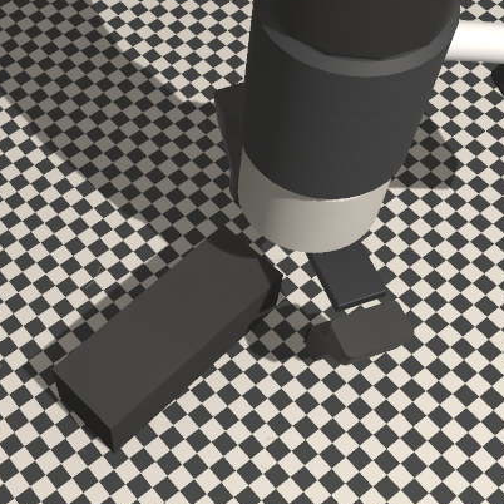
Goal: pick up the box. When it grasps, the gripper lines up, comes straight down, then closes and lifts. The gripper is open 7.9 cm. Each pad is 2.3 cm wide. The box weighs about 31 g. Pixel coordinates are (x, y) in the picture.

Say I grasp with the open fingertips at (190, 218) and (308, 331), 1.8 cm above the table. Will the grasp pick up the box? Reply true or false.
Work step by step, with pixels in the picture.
Way in: clear.
The fingers overlap it by 1.4 cm from their tips.
Width at the pads: 3.7 cm
Once gripped, the pads press on it head-on.
Weight: about 31 g
Center of mass: (170, 336), 4.7 cm horizontally from the middle of where it's gripped
The pads can hold that.
Answer: true
